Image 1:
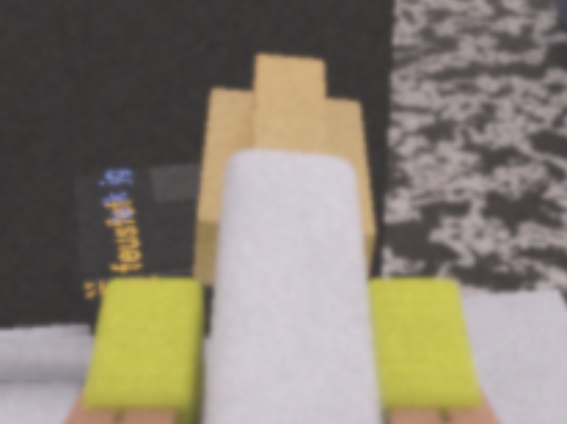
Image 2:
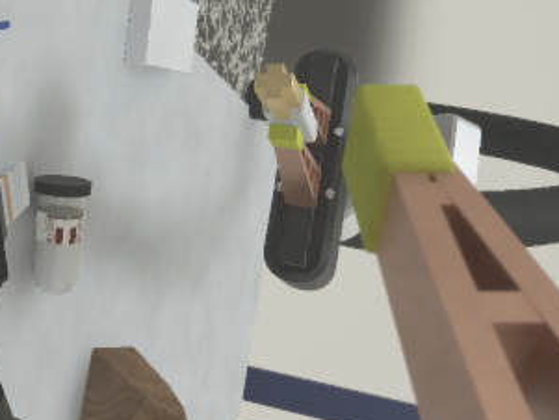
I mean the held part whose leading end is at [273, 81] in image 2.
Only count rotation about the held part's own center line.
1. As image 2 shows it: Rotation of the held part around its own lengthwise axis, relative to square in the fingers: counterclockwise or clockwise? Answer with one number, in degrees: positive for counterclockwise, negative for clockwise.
5.6
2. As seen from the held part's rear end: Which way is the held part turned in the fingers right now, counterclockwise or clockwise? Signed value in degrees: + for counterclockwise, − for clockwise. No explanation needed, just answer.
-5.6
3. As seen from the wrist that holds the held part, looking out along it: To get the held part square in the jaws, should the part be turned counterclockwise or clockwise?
counterclockwise
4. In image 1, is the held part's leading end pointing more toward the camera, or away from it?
away
